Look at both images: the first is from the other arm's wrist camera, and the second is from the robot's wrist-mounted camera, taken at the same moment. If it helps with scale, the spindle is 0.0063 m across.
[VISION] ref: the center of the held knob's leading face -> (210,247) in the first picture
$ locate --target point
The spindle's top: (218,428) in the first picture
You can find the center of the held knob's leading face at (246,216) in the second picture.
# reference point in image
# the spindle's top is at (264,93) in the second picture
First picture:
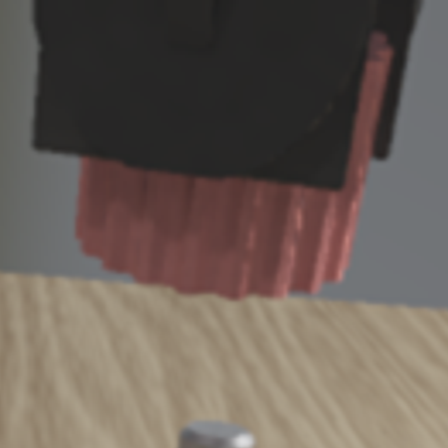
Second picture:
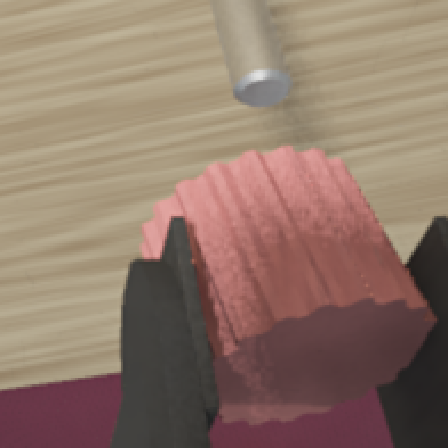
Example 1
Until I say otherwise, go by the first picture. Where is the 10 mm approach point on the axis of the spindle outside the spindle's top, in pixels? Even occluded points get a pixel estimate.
(236,302)
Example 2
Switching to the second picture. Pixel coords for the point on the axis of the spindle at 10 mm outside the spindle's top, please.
(286,170)
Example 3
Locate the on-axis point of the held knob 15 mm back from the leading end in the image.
(310,357)
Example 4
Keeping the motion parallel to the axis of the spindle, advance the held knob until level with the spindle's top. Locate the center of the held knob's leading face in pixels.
(221,113)
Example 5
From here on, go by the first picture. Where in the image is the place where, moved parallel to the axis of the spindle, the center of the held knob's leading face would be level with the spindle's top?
(188,411)
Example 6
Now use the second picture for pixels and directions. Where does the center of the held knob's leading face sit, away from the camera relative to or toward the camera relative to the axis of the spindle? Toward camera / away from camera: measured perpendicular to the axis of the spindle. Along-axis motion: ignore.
away
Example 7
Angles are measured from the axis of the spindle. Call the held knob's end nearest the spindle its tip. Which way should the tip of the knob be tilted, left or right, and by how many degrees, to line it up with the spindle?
Right, 10 degrees
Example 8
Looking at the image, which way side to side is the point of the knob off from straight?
Left
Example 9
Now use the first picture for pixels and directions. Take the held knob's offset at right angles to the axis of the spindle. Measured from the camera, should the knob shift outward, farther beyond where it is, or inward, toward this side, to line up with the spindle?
Inward
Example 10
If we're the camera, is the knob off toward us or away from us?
away from us
